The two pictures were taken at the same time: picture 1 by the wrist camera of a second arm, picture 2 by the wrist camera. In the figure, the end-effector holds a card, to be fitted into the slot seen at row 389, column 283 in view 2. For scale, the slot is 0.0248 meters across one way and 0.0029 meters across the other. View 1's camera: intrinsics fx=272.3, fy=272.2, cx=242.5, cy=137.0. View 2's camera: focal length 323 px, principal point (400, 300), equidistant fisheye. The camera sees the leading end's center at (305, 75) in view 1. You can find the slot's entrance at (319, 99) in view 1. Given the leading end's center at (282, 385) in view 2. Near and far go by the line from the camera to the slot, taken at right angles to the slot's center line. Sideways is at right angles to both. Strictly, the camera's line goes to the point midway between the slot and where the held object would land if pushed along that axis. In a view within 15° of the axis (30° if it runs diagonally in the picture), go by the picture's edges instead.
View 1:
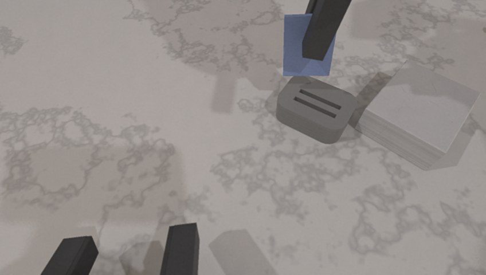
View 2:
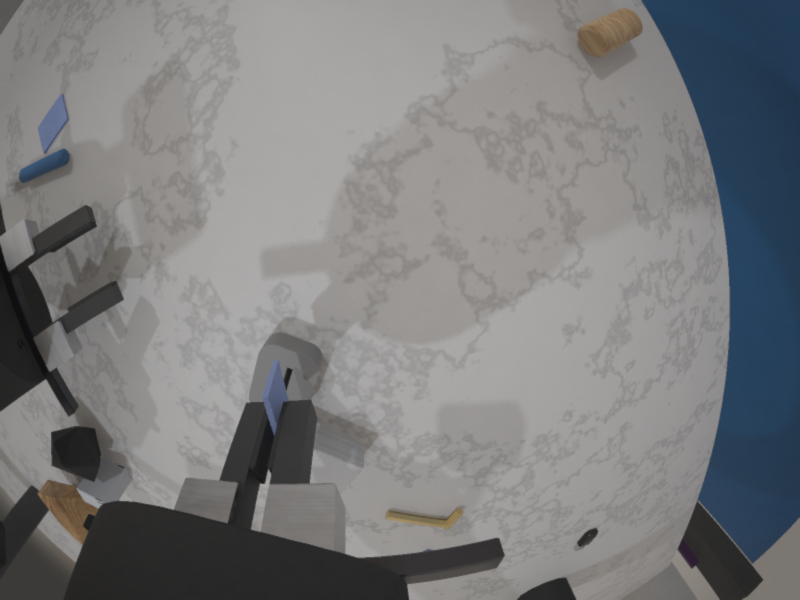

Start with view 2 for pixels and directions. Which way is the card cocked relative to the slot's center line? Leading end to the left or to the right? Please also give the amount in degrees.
5.3 deg left
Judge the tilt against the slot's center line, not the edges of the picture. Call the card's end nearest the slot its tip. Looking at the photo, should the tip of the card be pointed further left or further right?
It should be pointed further right.
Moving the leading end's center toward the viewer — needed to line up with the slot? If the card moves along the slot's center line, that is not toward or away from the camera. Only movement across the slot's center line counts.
no
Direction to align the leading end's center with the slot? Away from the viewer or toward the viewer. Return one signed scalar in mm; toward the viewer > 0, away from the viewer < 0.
-10.8
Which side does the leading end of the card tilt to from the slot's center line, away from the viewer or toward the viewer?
away
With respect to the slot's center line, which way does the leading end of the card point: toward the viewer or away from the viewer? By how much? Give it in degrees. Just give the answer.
8.7 deg away
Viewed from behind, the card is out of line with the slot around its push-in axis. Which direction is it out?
Counterclockwise
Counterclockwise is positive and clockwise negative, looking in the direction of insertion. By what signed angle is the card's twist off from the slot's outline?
+27.7°
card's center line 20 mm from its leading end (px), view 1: (308, 39)
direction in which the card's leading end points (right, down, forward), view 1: [0.09, 0.68, 0.73]
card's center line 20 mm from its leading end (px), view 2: (277, 409)
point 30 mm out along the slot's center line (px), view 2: (267, 429)
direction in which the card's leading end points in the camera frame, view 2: [-0.24, -0.20, 0.95]
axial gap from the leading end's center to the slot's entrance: 12.8 mm
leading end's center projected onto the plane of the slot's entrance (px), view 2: (288, 370)
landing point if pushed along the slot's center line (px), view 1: (302, 91)
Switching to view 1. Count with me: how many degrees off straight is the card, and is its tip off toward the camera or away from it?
8.1 degrees, toward the camera.
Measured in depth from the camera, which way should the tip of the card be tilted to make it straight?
Away from the camera
